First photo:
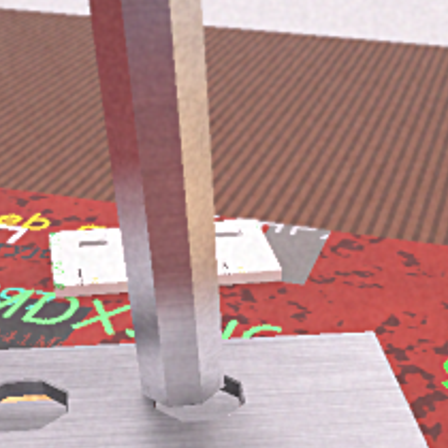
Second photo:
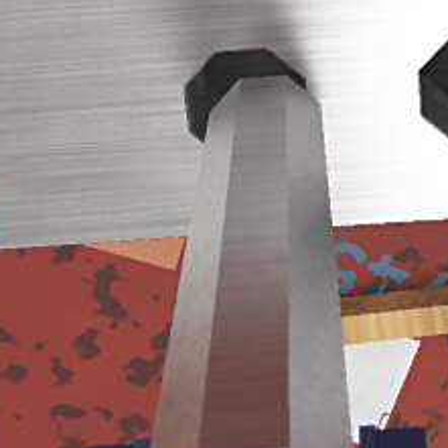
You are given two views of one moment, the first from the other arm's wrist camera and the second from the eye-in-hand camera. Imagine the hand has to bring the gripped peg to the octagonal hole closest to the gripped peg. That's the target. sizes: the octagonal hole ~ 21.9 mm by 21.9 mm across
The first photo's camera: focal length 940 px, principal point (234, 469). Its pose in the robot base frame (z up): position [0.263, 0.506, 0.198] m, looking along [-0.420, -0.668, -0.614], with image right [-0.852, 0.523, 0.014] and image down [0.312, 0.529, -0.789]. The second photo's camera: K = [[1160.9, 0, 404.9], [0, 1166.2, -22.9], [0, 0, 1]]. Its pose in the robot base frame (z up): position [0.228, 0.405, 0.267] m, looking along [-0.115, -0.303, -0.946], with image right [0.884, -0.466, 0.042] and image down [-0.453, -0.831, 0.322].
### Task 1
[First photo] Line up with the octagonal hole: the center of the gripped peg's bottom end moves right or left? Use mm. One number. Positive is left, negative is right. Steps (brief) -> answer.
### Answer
Tip at (182, 381), octagonal hole at (198, 394)
Gap along the axis ≈ 1.3 mm
Pushed straight in, it lands at (182, 385)
Its miss has a component of 15.3 px left
Scale that way ≈ 3.94 px/mm
Offset = 15.3 / 3.94 = 3.9 mm
So: -3.9

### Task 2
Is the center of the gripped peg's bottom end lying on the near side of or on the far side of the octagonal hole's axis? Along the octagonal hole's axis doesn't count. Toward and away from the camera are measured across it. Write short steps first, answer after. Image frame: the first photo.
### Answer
The first photo: tip at (182, 381), octagonal hole at (198, 394)
The second photo: tip at (267, 128), octagonal hole at (246, 105)
Let g be the gap along the axis, d the offset away from the first photo's camera, and s the offset to the right in the first photo
s ≈ -3.9 mm
In the first photo it looks 3.3 mm out along the axis: 0.84 g + 0.55 d + 0.01 s = 3.3
In the second photo it looks 3.5 mm out along the axis: 0.43 g + 0.88 d + 0.19 s = 3.5
Solving: g = 1.2 mm, d = 4.2 mm
So: far side

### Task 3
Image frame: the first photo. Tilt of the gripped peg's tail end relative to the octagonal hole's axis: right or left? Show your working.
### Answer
Tip at (182, 381)
50 mm back along its center line: (164, 200)
If it were straight, that would be at (178, 190)
The difference has a component of 13.3 px left
At about 4.55 px/mm, that's 13.3 / 4.55 = 2.9 mm
Its tail end leans asin(2.9 / 50) = 3° that way, so its tip points right
So: left

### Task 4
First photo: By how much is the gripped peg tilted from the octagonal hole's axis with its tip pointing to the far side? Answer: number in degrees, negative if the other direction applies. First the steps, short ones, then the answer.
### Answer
If it were straight, the gripped peg would be seen about 57° from end-on
It's seen about 52° from end-on
Its tail end leans 57 - 52 = 5° to the near side, so its tip points to the far side
So: 5

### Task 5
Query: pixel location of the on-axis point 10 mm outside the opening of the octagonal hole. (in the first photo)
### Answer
(197, 360)

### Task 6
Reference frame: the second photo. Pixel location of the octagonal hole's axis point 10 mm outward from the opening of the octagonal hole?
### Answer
(241, 129)

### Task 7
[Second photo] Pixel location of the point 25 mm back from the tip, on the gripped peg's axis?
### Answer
(265, 181)

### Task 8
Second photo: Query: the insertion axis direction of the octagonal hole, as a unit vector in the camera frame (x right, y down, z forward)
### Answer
[-0.04, -0.32, 0.95]

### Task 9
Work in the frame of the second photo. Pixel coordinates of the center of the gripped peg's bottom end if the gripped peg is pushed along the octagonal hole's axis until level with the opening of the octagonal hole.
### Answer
(267, 125)
